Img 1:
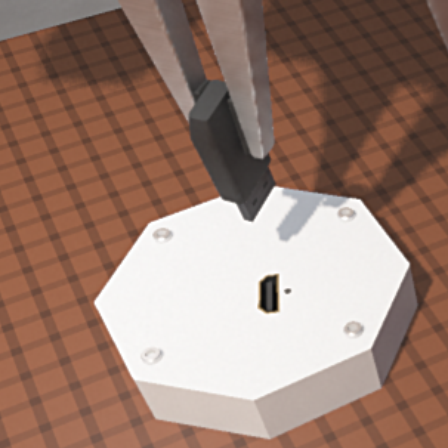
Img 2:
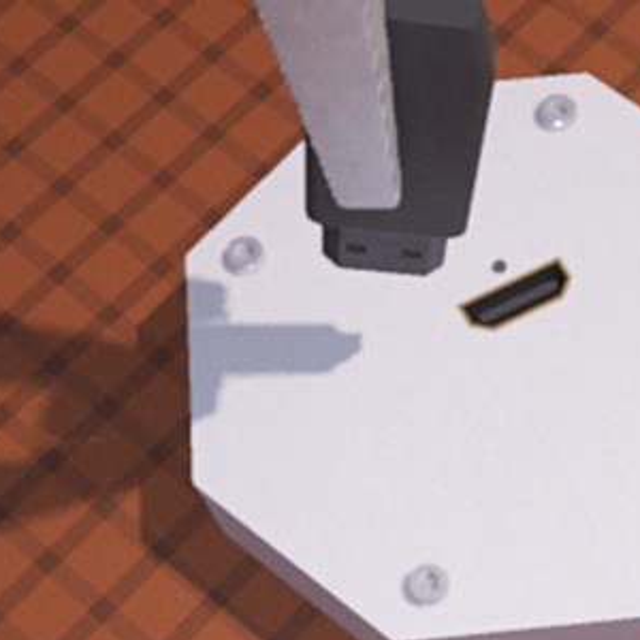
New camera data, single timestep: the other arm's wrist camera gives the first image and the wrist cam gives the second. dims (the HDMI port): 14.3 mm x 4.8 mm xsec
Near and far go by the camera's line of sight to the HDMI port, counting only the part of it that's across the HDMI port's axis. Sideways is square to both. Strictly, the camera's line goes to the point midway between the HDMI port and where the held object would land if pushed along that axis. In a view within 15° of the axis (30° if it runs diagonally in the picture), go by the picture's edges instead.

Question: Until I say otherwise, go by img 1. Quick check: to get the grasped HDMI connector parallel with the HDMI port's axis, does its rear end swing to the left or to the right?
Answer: right

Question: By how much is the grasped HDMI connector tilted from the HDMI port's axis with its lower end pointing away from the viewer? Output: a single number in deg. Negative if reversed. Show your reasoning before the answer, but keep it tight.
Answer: Lower end at (257, 201)
30 mm back along its center line: (219, 121)
If it were straight, that would be at (225, 107)
The difference has a component of 11.0 px toward the viewer
At about 2.44 px/mm, that's 11.0 / 2.44 = 4.5 mm
Its rear end leans asin(4.5 / 30) = 9° that way, so its lower end points away from the viewer
Answer: 9

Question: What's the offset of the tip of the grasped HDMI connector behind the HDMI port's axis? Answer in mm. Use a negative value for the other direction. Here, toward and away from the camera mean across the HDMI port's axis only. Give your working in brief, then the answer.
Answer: Img 1: lower end at (257, 201), HDMI port at (268, 294)
Img 2: lower end at (382, 257), HDMI port at (518, 297)
Let g be the gap along the axis, d the offset away from img 1's camera, and s the offset to the right in img 1
s ≈ 5.2 mm
In img 1 it looks 24.4 mm out along the axis: 0.73 g + 0.68 d - 0.01 s = 24.4
In img 2 it looks 4.7 mm out along the axis: 0.53 g - 0.55 d + 0.65 s = 4.7
Solving: g = 18.8 mm, d = 15.7 mm
Answer: 15.7

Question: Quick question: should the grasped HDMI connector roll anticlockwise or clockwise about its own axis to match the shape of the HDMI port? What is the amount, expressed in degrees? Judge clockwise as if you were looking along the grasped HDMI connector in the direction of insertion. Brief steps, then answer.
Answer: Across its lower end, its midline runs from (245, 221) to (269, 182)
Matched to the HDMI port, that would run from (258, 221) to (256, 181)
So it's rolled about 29° clockwise
Answer: anticlockwise, 29 degrees
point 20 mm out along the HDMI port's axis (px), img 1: (249, 239)
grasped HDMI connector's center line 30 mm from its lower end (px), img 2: (400, 60)
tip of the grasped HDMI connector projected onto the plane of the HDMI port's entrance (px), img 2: (399, 342)
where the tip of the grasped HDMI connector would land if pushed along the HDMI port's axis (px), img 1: (274, 252)

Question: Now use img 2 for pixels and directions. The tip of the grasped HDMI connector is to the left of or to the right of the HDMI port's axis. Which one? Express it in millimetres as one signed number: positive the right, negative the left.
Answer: -15.9

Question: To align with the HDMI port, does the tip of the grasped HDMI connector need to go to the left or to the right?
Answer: right

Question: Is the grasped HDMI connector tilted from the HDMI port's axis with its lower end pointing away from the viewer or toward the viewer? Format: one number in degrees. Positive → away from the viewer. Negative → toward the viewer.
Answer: -1
